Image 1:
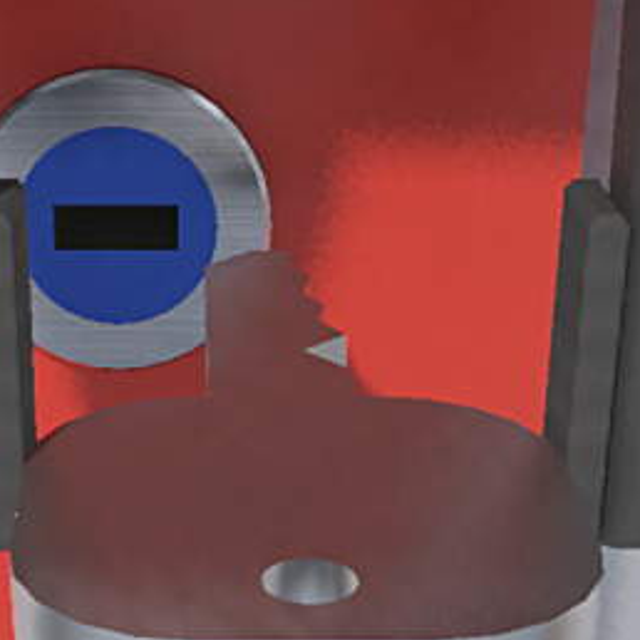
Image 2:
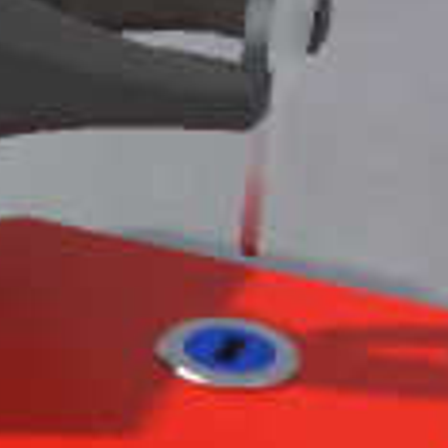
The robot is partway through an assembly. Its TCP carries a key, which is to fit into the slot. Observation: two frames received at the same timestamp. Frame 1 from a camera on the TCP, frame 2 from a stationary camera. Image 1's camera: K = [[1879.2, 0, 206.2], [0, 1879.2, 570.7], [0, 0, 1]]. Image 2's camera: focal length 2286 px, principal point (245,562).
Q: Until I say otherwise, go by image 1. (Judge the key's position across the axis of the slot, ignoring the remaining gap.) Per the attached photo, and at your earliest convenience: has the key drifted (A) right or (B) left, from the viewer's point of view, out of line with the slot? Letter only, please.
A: A

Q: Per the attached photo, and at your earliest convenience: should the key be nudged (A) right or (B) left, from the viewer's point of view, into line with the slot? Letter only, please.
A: B

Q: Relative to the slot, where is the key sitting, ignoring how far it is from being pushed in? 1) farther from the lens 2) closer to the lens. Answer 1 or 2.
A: 2

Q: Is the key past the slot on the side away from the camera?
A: No
